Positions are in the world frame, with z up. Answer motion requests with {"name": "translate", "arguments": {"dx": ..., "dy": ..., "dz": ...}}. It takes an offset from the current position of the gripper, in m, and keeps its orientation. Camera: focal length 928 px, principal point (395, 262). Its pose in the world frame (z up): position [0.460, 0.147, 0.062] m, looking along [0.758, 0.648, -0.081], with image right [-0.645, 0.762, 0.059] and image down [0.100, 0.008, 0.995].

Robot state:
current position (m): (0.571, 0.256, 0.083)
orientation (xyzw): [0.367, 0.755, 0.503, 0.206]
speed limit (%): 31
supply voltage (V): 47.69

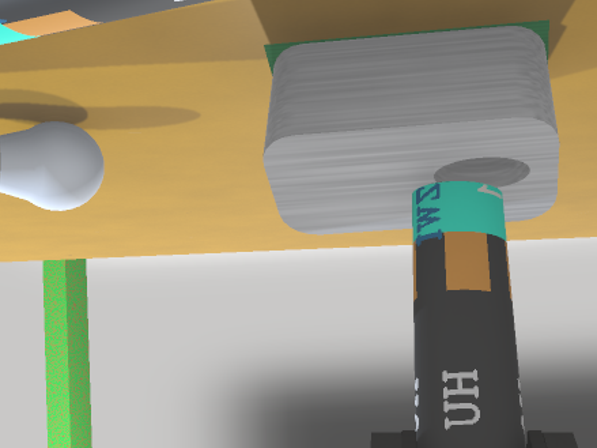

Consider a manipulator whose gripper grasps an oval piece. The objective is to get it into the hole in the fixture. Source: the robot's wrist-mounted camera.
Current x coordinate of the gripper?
0.571

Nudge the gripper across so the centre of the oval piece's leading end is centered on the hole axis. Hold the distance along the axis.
{"name": "translate", "arguments": {"dx": -0.005, "dy": 0.002, "dz": -0.001}}
